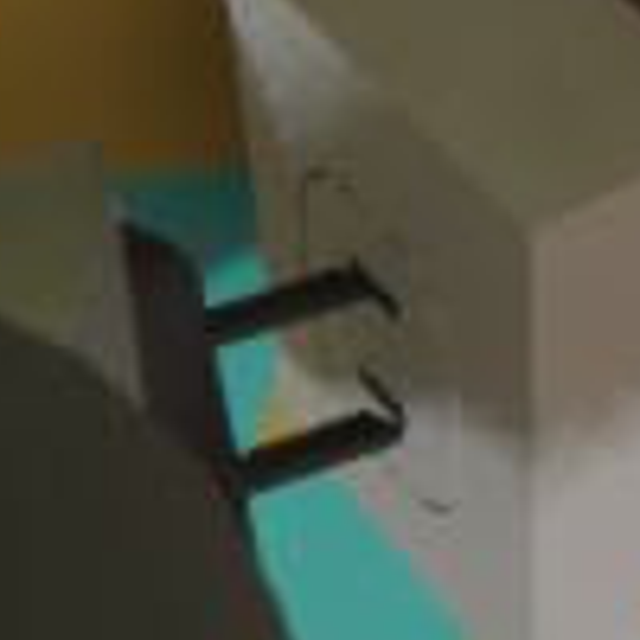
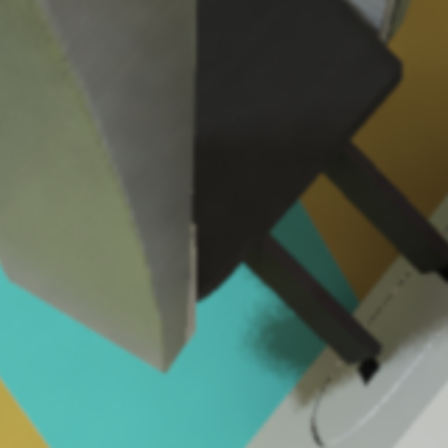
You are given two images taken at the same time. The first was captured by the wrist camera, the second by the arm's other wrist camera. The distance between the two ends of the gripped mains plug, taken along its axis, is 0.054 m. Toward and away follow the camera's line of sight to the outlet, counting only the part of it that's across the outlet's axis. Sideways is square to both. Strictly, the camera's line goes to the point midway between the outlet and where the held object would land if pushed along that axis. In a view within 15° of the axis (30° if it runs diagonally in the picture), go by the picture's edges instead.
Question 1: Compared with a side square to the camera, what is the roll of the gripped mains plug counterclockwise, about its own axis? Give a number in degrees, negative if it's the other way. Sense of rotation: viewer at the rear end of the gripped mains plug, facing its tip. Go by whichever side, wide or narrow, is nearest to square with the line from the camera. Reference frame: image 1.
-20
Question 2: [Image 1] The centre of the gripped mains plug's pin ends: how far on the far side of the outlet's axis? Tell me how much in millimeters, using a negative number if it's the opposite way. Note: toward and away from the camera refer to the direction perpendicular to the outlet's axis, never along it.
-1
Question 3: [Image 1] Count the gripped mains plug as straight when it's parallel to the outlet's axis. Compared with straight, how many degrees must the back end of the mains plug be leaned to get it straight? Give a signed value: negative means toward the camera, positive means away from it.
+3°
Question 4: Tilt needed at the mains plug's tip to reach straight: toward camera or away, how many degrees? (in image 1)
Toward, 3°
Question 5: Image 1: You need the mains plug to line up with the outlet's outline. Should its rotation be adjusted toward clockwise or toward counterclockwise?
It should be adjusted toward clockwise.
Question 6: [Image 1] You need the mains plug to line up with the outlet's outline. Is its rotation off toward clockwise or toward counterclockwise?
It's off toward counterclockwise.
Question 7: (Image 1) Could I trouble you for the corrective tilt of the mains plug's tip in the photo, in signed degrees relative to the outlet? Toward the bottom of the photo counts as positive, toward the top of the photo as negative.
-6°
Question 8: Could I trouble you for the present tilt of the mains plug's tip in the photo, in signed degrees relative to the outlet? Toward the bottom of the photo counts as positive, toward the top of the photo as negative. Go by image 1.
+6°
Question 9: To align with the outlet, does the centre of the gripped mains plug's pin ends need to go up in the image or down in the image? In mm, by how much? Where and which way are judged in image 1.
0 mm
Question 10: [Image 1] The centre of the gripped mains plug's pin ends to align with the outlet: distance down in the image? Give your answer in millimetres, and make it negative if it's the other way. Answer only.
0
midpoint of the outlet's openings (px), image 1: (378, 344)
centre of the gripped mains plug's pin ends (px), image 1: (374, 352)
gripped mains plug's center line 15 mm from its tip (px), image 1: (209, 409)
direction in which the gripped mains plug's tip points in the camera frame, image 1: [0.93, -0.27, 0.26]
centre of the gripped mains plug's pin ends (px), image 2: (405, 311)
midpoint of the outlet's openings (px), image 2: (408, 318)
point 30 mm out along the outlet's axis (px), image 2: (163, 122)
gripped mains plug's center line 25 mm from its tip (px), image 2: (220, 125)
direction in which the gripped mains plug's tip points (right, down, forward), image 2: [0.69, 0.66, 0.30]
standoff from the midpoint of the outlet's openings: 1 mm
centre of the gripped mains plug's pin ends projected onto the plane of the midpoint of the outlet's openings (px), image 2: (412, 317)
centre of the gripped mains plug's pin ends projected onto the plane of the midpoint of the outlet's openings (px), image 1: (384, 347)
